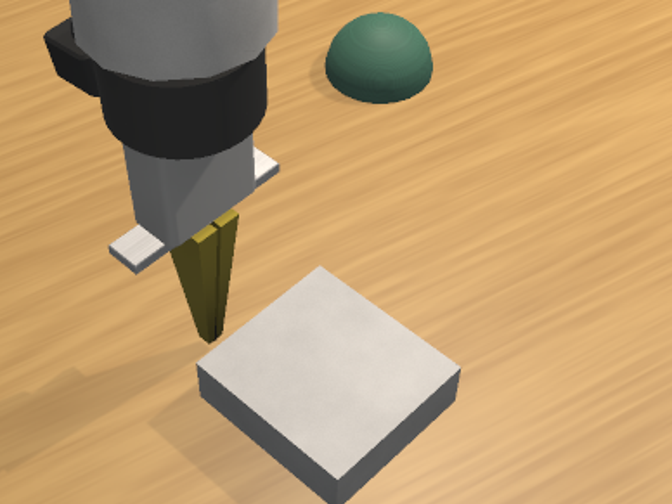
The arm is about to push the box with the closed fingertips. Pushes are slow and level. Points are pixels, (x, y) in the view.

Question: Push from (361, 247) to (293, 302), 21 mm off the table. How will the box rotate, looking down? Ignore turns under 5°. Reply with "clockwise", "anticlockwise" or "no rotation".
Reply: anticlockwise

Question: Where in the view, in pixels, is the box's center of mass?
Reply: (327, 382)
